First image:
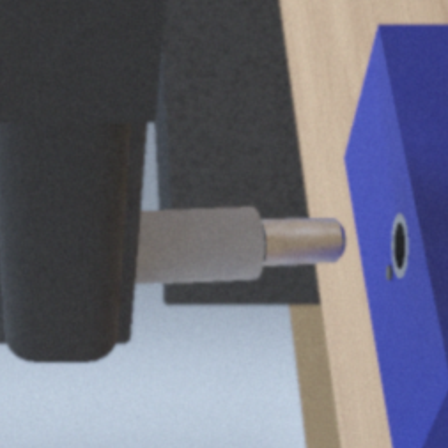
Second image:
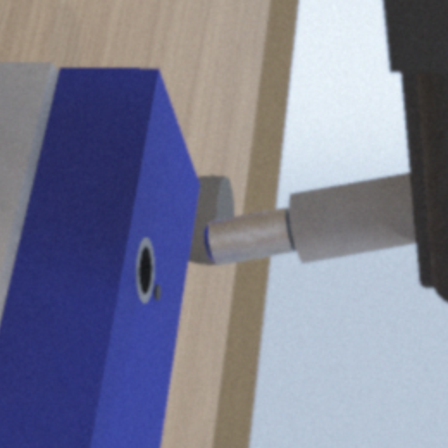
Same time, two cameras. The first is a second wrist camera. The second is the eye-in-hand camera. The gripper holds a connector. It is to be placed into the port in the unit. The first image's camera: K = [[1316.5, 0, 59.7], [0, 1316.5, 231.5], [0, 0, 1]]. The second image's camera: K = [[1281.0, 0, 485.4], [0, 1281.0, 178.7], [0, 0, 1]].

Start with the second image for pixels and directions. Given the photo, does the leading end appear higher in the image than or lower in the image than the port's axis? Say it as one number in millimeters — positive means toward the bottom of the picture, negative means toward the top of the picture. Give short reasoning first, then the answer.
Leading end at [208, 244], port at [145, 270]
Gap along the axis ≈ 8.2 mm
Pushed straight in, it lands at [140, 244]
Its miss has a component of 26.1 px toward the top of the picture
Scale that way ≈ 8.23 px/mm
Offset = 26.1 / 8.23 = 3.2 mm
=> -3.2
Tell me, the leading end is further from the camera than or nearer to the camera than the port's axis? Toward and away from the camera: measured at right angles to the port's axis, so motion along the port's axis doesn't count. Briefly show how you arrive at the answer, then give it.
The second image: leading end at [208, 244], port at [145, 270]
The first image: leading end at [340, 239], port at [400, 245]
Let g be the gap along the axis, d the offset away from the second image's camera, and s the offset downward in the second image
s ≈ -3.2 mm
In the second image it looks 7.3 mm out along the axis: 0.97 g + 0.26 d = 7.3
In the first image it looks -0.7 mm across the axis (down is positive): 0.92 d - 0.4 s = -0.7
Solving: g = 8.1 mm, d = -2.2 mm
=> nearer
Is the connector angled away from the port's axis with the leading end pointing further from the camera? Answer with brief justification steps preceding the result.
If it were straight, the connector would be seen about 77° from end-on
It's seen about 76° from end-on
Its back end leans 77 - 76 = 1° nearer to the camera, so its leading end points further from the camera
=> yes
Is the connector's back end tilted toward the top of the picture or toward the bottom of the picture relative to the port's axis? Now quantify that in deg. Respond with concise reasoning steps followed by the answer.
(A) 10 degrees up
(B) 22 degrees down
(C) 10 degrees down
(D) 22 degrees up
Leading end at [208, 244]
20 mm back along its center line: [370, 215]
If it were straight, that would be at [373, 244]
The difference has a component of 28.9 px toward the top of the picture
At about 8.29 px/mm, that's 28.9 / 8.29 = 3.5 mm
Its back end leans asin(3.5 / 20) = 10° that way, so its leading end points toward the bottom of the picture
=> A
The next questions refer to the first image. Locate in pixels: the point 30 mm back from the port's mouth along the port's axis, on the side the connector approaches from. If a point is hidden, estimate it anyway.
[158, 245]
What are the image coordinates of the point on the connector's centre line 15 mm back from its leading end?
[220, 244]
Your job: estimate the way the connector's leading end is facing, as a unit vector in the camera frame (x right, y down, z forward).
[0.99, -0.04, 0.17]
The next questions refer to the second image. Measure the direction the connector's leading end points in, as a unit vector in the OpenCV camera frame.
[-0.98, 0.18, 0.03]
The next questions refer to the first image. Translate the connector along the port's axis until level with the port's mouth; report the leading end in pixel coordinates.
[407, 239]
